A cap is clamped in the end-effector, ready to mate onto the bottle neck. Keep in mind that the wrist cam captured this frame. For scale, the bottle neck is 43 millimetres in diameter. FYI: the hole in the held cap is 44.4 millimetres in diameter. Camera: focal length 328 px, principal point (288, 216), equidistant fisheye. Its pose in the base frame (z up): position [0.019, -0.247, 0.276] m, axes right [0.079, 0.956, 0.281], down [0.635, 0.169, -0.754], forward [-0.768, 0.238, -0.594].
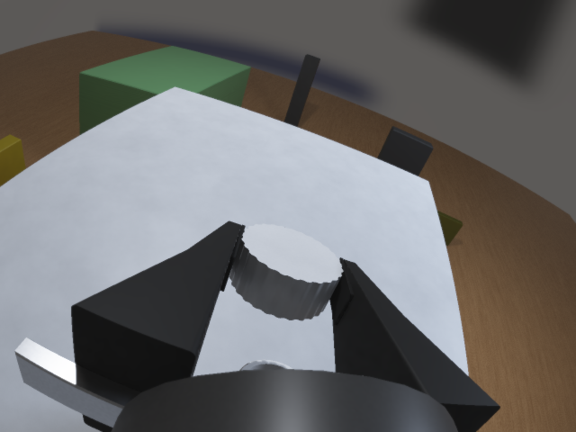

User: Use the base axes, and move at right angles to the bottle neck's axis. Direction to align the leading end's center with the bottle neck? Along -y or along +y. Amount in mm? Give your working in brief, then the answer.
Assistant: Move right ≈ 20.7 mm, along [0.43, 0.90, 0.03]
Move farther from the camera ≈ -11.1 mm, along [-0.86, 0.42, -0.29]
y: 20.7 × 0.9 + -11.1 × 0.42 = 14.0 mm
Final answer: +y, 14.0 mm
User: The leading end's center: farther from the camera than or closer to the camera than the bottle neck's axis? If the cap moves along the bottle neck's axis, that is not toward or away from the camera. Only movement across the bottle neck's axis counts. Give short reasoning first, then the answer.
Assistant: Leading end at (278, 286), bottle neck at (275, 388)
Gap along the axis ≈ 53.2 mm
Pushed straight on, it lands at (247, 359)
Its miss has a component of 14.3 px farther from the camera
Scale that way ≈ 1.29 px/mm
Offset = 14.3 / 1.29 = 11.1 mm
Final answer: Farther
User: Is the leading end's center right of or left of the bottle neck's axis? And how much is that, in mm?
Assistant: Left, 20.7 mm
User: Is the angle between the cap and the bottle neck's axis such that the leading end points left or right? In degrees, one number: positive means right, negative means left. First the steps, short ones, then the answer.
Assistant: Leading end at (278, 286)
20 mm back along its center line: (293, 250)
If it were straight, that would be at (293, 250)
The difference has a component of 0.0 px right
At about 2.24 px/mm, that's 0.0 / 2.24 = 0.0 mm
Its rear end leans asin(0.0 / 20) = 0° that way
Final answer: 0
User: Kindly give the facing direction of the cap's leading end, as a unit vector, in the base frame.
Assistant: [0.28, -0.10, -0.96]
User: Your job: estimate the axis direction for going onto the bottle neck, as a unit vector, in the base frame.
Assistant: [0.28, -0.10, -0.96]
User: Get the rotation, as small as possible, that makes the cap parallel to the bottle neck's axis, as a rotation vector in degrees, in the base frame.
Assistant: [0, 0, 0]
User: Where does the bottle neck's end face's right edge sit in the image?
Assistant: (310, 403)
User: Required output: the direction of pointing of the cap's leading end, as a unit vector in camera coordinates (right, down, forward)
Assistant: [-0.34, 0.88, 0.33]
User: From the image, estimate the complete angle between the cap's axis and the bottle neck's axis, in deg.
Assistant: 0 deg
